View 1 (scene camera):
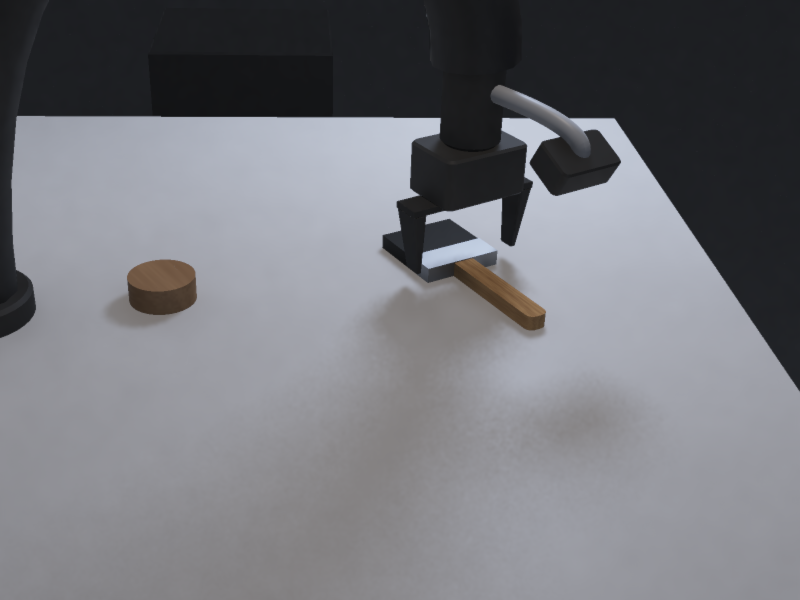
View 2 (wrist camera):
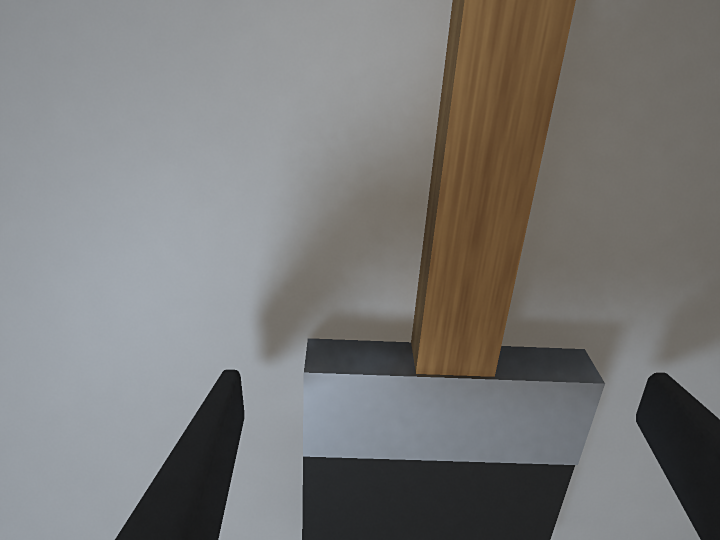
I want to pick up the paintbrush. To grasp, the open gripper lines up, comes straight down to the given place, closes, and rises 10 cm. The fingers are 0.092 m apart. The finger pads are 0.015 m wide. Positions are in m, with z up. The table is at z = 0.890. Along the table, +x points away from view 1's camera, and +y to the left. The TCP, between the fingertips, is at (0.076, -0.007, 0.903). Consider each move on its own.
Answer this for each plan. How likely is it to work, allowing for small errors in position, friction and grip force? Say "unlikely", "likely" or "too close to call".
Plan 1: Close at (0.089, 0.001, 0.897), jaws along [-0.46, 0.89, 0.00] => likely
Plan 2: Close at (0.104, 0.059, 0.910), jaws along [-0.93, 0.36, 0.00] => unlikely
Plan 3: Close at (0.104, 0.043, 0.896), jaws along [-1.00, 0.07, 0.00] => unlikely
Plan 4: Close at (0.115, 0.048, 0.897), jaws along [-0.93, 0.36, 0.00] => unlikely
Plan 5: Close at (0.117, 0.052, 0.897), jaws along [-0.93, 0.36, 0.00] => unlikely
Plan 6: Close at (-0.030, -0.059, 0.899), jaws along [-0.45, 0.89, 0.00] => unlikely
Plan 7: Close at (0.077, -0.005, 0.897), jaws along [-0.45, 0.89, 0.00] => likely
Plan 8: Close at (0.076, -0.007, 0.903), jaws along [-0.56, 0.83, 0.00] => too close to call
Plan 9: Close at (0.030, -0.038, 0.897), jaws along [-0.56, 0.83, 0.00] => likely
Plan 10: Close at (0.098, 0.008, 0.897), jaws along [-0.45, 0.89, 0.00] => likely
